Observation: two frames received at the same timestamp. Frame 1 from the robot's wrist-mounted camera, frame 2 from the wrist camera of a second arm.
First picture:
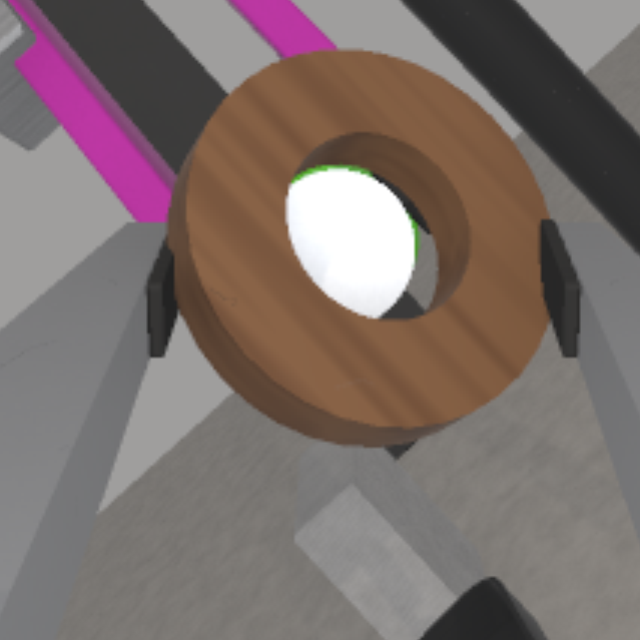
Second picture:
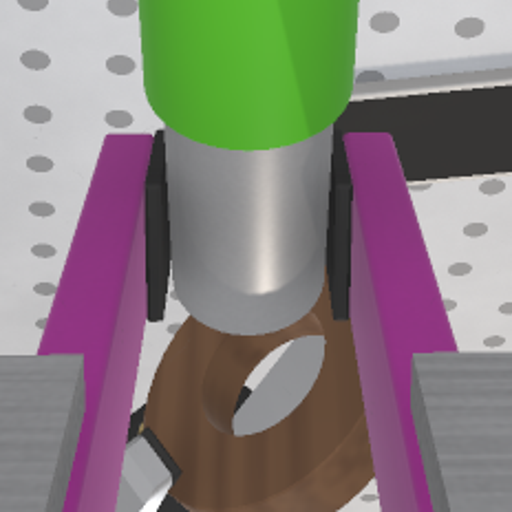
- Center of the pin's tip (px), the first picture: (336, 248)
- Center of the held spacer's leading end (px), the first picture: (351, 251)
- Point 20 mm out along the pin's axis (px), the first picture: (333, 256)
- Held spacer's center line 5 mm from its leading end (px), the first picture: (367, 235)
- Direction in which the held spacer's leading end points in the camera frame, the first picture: [-0.37, 0.51, 0.77]
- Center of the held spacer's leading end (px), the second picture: (262, 367)
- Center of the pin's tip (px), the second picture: (248, 272)
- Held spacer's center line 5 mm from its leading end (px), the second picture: (279, 384)
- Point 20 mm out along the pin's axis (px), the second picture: (248, 360)
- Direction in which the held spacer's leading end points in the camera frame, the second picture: [-0.53, -0.70, -0.48]
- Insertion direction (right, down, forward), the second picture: [0.01, -0.81, -0.59]
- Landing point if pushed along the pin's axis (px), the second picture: (263, 266)
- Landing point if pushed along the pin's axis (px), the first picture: (353, 243)
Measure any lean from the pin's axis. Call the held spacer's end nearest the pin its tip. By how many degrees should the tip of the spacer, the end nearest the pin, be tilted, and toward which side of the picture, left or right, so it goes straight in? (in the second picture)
33° to the right
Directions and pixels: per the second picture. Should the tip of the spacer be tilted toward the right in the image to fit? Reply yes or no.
yes
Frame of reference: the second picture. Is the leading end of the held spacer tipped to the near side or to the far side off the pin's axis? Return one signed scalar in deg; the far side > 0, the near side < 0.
2
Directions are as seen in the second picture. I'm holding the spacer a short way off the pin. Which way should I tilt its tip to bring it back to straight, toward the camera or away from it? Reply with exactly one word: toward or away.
toward
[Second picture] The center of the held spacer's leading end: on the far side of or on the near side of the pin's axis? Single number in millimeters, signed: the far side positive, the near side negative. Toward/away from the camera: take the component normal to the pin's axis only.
1.0
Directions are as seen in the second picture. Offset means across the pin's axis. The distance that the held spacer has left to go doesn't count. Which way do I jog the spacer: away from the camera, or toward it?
toward
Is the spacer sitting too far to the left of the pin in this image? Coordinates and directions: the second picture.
No
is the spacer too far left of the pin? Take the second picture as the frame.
no
